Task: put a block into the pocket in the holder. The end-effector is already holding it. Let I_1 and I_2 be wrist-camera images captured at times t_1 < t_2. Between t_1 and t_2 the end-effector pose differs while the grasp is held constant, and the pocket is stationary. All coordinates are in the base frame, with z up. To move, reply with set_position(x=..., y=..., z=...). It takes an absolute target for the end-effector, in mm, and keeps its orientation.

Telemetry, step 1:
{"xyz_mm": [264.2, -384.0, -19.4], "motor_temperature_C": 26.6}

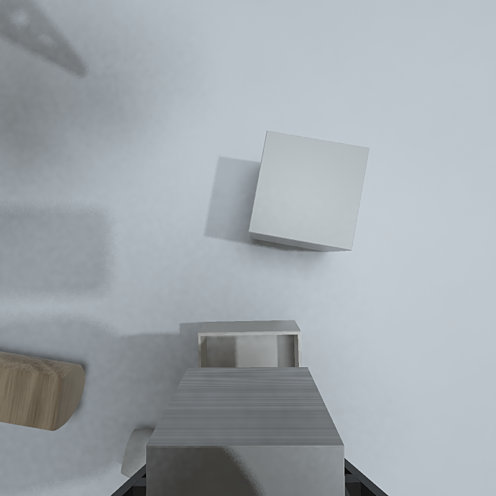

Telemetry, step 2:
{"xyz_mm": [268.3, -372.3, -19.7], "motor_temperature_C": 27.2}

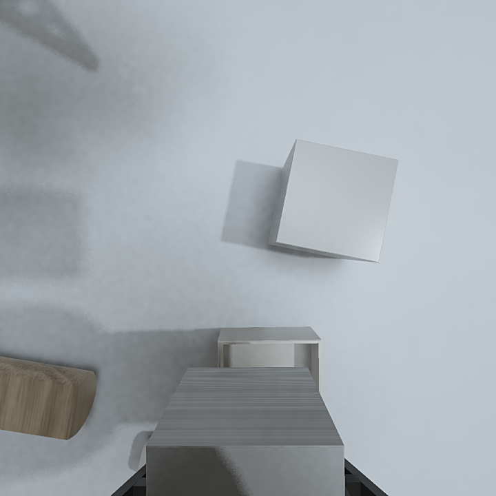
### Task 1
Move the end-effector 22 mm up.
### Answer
set_position(x=268.3, y=-372.3, z=2.3)

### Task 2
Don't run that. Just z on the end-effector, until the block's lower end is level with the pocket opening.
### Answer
set_position(x=268.3, y=-372.3, z=-53.4)

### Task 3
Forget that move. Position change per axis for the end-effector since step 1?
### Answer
[4.1, 11.7, -0.3]
